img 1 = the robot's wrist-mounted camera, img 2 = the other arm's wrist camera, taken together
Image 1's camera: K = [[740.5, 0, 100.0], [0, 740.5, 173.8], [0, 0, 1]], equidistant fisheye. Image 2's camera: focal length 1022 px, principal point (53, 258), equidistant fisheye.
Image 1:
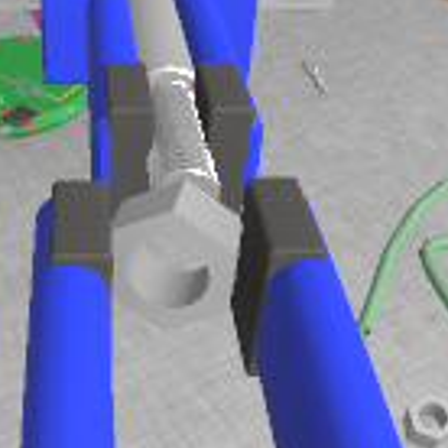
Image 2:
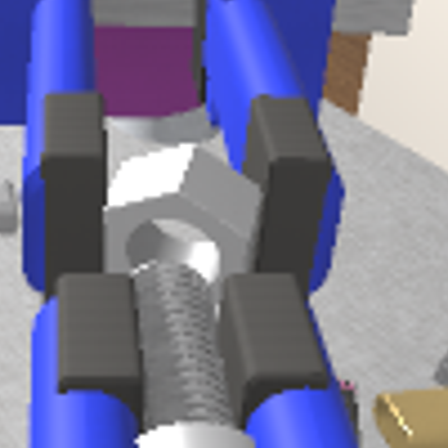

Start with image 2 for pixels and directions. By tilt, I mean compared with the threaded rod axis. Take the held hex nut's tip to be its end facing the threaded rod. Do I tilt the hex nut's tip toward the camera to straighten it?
Yes.
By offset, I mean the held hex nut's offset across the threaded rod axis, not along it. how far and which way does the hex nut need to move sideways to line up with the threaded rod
2.0 mm left
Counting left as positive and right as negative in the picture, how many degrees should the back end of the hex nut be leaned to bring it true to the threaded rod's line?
20.0°
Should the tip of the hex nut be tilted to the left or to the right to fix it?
The tip should be tilted to the right.
